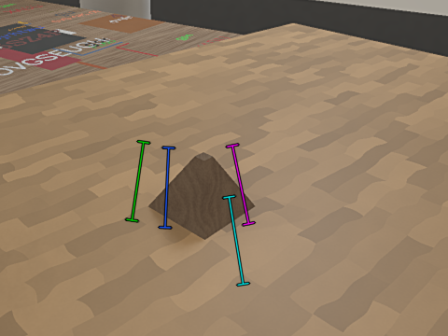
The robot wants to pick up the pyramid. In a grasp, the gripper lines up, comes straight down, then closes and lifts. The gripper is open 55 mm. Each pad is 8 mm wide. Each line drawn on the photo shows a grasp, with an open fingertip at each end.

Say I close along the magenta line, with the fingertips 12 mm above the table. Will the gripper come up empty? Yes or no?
Yes
